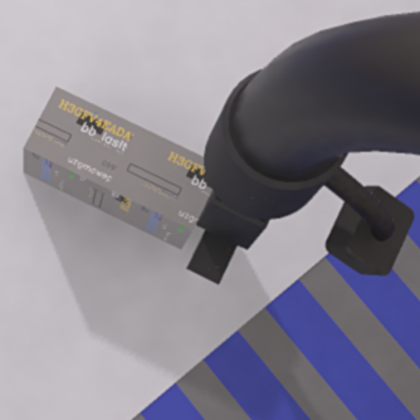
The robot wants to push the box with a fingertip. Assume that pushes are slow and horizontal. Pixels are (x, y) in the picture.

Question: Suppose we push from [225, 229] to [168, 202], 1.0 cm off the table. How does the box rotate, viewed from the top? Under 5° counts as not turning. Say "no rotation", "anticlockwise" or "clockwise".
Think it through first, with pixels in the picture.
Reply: In the picture, it goes mostly left.
The center of mass is at [119, 169]. Projected to the push's height, it's at [117, 177].
The push's line passes through the center of mass.
Pushing left, through the center of mass, slides it with almost no turn.
Answer: no rotation
